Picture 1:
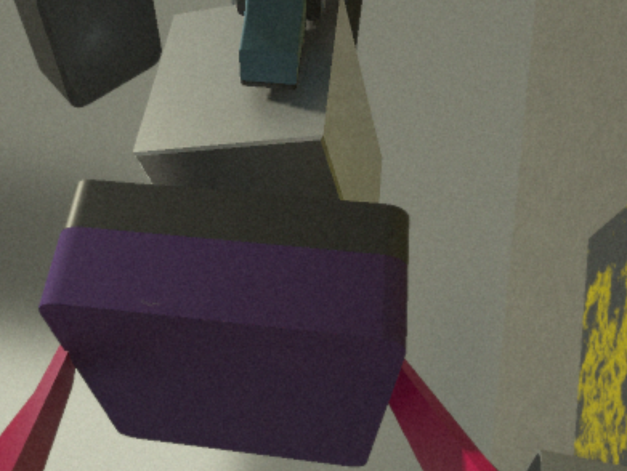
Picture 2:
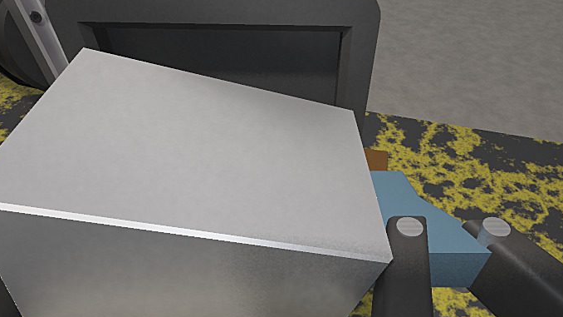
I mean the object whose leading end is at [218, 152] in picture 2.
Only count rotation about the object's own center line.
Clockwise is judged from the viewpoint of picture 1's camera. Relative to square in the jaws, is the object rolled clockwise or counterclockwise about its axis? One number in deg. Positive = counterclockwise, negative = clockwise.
15
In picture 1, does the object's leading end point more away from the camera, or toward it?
Toward
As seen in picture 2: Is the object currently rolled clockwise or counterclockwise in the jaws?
Clockwise
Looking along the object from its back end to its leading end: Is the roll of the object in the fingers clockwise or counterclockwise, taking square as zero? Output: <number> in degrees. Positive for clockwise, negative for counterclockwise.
15
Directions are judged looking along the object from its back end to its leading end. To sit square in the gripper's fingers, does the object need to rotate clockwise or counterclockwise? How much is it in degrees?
15° counterclockwise
